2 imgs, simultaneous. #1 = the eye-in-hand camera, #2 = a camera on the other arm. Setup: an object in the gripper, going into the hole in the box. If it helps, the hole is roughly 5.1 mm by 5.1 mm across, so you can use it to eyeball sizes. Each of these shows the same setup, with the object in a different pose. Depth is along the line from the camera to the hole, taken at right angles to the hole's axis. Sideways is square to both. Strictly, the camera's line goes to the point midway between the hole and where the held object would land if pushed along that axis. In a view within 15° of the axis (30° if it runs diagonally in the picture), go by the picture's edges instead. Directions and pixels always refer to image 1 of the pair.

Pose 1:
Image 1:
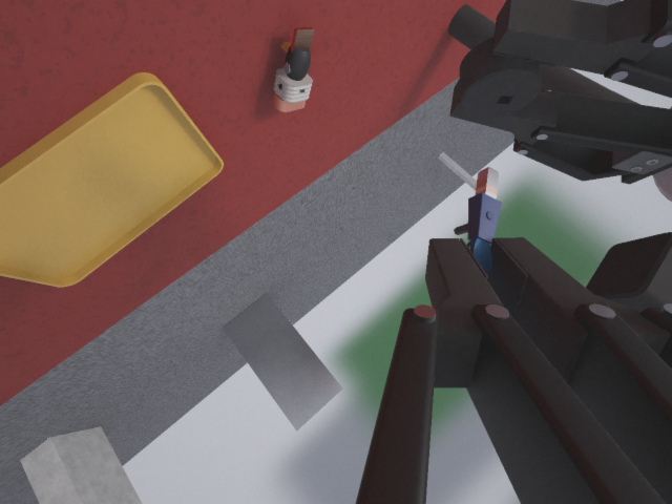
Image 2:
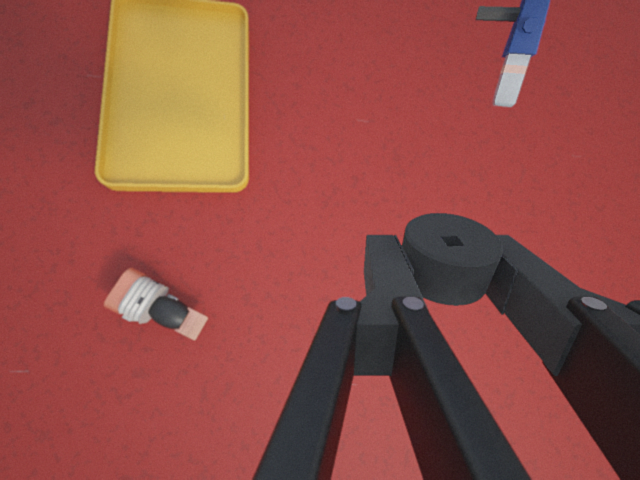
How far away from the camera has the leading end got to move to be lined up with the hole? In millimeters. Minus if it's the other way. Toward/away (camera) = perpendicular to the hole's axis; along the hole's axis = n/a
+13.7

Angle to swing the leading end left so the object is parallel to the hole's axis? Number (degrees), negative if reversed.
+6.9

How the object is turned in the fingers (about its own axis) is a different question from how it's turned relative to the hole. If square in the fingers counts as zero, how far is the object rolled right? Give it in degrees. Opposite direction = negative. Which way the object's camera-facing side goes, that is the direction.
+26.5
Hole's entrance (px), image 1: [504, 100]
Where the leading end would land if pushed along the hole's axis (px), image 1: [484, 83]
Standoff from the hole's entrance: 35.8 mm

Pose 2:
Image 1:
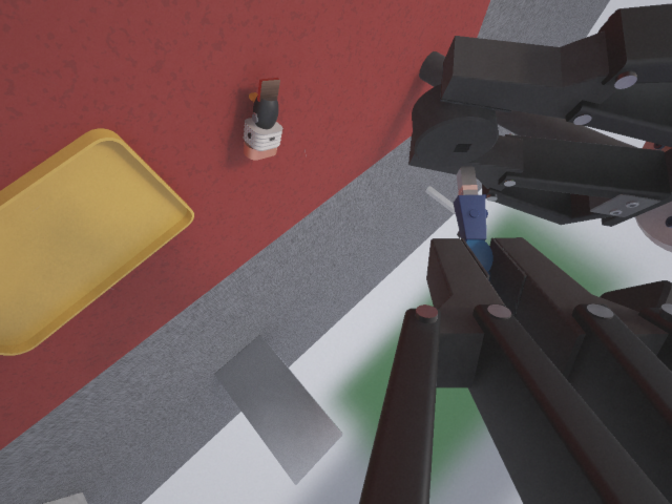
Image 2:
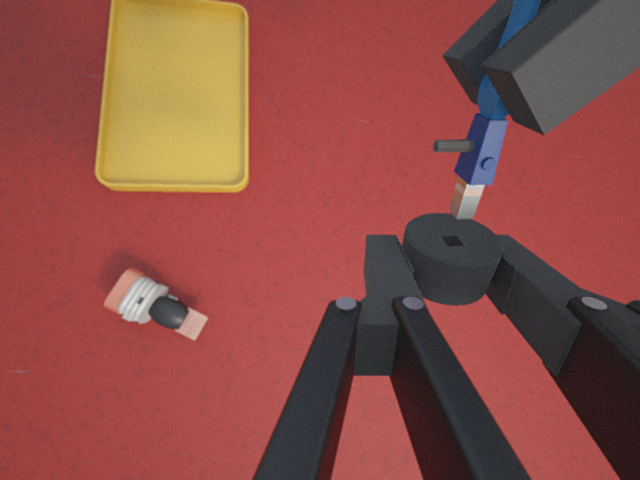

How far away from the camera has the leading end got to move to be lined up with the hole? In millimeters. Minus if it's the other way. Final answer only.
0.0

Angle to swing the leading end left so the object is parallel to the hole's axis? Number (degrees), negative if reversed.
0.0

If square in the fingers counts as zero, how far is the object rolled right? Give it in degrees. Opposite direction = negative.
0.0
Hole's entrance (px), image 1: [462, 148]
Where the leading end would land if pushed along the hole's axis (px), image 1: [462, 148]
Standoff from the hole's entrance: 8.7 mm
